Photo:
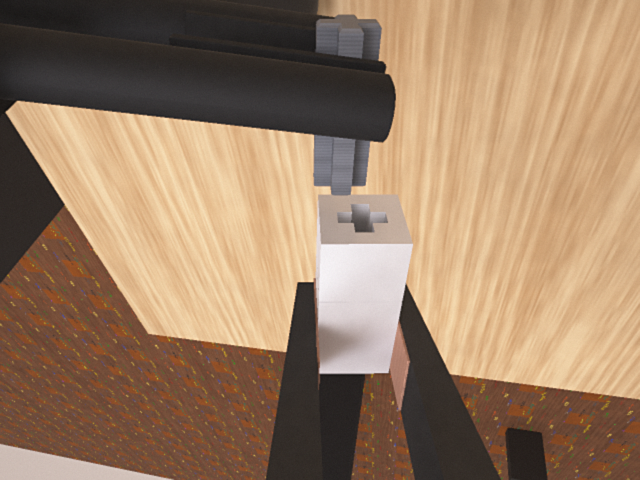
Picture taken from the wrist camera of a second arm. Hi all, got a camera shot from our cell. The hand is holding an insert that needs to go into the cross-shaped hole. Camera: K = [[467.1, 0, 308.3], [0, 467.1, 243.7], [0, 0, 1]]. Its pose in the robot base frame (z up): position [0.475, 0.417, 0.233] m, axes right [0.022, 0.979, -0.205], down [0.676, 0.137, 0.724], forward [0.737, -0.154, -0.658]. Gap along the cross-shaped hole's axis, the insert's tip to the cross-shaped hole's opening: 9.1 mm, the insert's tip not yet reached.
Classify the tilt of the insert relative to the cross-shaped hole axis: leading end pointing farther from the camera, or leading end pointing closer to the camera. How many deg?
0.0°

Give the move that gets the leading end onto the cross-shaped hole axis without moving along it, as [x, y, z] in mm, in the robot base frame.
[0.2, 5.8, -1.0]

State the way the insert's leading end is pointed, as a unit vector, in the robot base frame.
[0.99, 0.00, 0.16]

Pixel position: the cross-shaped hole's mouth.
(362, 217)

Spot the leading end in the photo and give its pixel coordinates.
(339, 183)

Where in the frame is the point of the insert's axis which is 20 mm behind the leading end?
(344, 94)

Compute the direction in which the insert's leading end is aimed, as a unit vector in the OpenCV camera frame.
[-0.01, 0.78, 0.62]

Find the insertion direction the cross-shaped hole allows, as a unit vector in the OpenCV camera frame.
[-0.01, 0.78, 0.62]

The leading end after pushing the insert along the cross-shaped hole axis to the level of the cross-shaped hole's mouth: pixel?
(336, 216)
